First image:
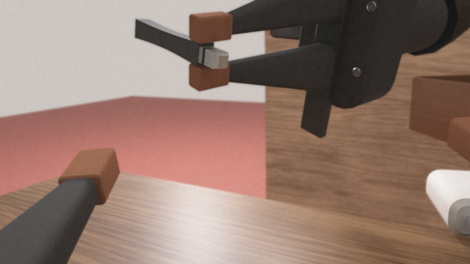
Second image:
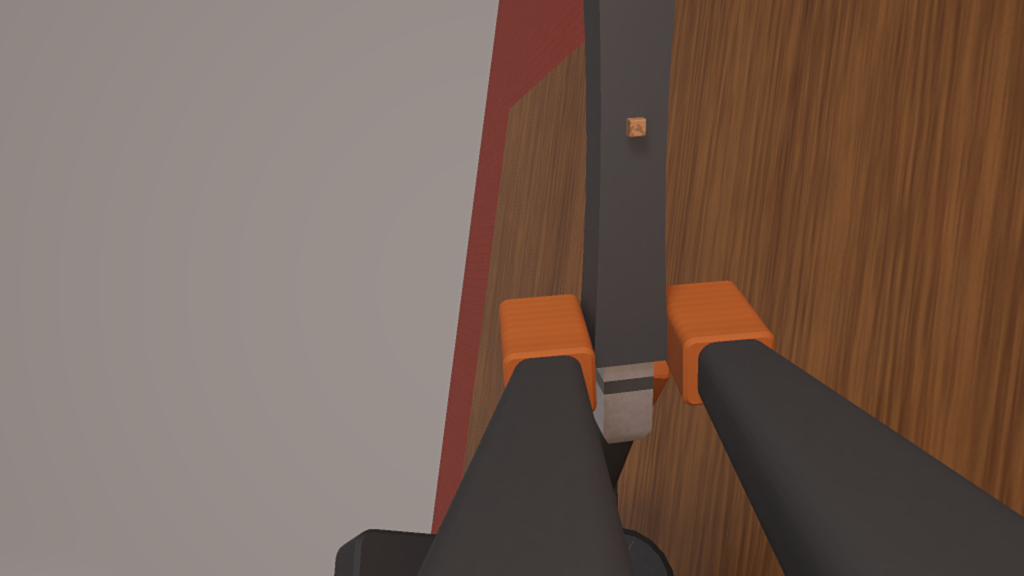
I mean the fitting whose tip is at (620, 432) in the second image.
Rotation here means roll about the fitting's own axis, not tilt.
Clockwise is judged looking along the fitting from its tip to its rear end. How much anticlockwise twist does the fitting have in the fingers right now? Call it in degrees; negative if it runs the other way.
-7
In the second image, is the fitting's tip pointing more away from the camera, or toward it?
Away
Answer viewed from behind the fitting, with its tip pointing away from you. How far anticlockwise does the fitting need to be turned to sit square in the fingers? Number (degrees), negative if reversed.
-7
